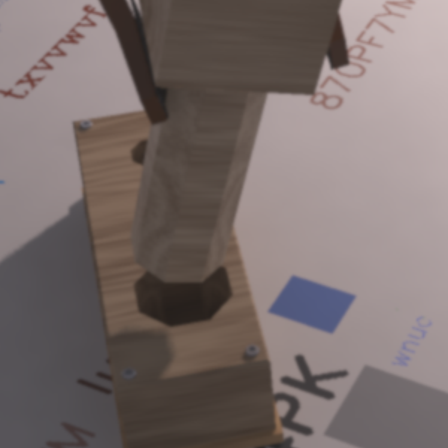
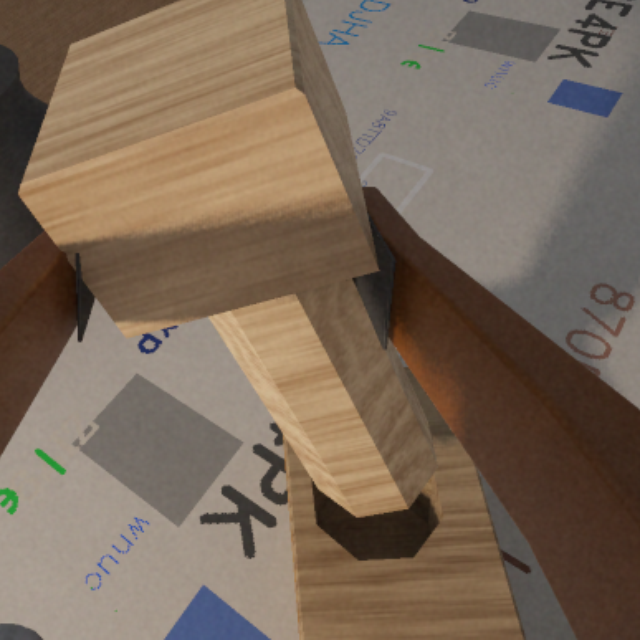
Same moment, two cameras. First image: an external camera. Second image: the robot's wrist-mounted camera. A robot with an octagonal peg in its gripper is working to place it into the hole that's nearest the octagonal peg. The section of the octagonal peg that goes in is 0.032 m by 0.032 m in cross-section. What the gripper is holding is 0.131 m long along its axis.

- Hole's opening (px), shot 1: (183, 289)
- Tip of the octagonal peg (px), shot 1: (176, 249)
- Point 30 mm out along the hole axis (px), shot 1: (174, 230)
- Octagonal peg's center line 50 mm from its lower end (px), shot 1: (200, 143)
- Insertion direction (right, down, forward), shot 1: [0.02, 0.67, 0.74]
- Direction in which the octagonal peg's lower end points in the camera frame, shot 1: [-0.24, 0.65, 0.72]
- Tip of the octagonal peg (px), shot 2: (373, 455)
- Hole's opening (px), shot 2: (375, 495)
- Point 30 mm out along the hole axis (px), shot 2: (373, 440)
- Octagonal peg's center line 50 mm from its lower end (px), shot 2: (312, 342)
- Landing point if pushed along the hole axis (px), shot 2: (374, 493)
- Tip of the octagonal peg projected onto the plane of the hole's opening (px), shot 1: (183, 290)
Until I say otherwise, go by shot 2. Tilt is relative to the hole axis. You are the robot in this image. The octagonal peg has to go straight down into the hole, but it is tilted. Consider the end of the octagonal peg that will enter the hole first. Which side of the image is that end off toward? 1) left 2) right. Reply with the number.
2
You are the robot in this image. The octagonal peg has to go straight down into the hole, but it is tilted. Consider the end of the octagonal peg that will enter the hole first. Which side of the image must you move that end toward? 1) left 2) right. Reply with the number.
1
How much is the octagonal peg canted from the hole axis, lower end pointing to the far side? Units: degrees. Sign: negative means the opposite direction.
-1
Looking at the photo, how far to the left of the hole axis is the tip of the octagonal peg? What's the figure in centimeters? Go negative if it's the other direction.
0.00
